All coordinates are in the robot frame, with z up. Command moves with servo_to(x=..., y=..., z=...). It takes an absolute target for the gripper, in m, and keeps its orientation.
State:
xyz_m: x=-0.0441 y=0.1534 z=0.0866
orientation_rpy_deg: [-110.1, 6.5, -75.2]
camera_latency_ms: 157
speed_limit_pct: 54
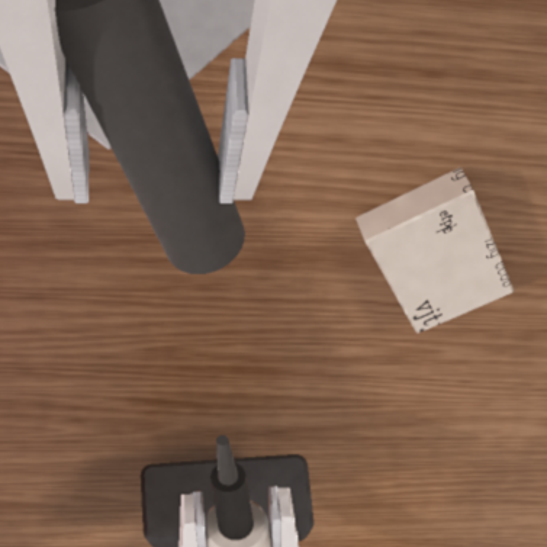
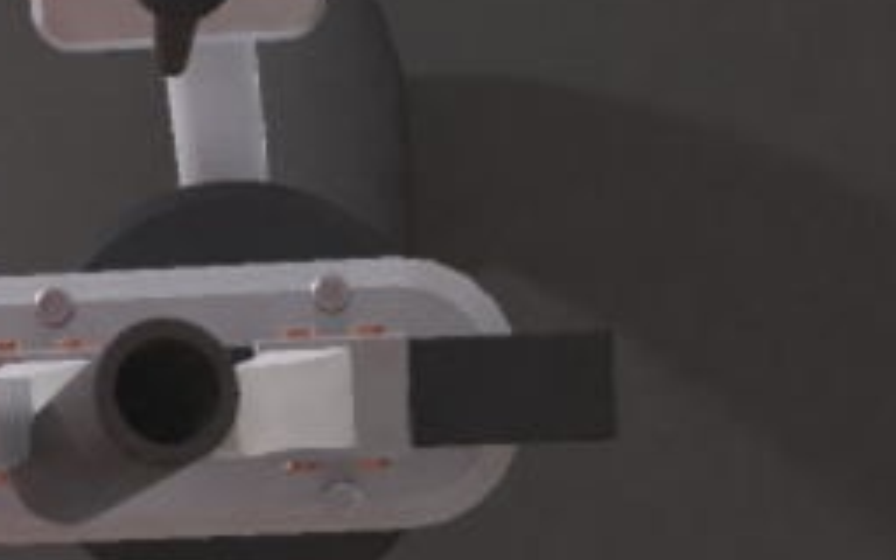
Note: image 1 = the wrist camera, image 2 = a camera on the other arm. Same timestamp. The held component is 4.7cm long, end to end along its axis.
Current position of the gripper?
x=-0.0441 y=0.1534 z=0.0866
